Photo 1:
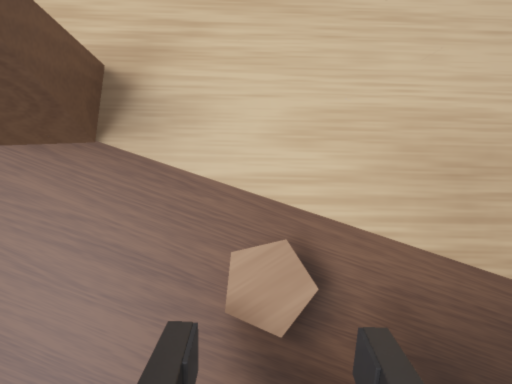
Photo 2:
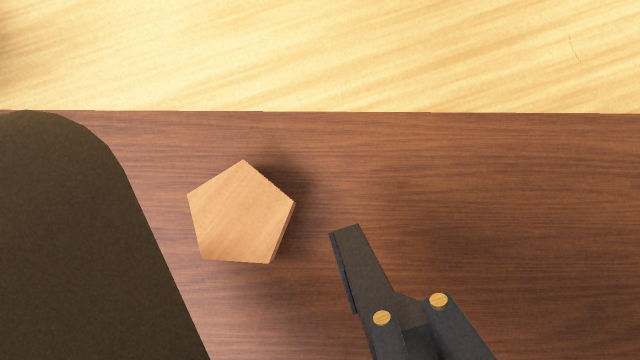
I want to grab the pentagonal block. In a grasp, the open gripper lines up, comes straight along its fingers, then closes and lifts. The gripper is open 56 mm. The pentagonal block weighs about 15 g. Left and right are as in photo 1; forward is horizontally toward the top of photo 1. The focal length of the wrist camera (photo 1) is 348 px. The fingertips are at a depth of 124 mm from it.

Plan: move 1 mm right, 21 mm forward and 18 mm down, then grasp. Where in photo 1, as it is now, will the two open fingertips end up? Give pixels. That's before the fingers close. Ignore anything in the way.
(209, 288) and (340, 292)

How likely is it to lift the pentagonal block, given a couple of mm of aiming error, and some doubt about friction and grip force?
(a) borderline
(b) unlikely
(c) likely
b
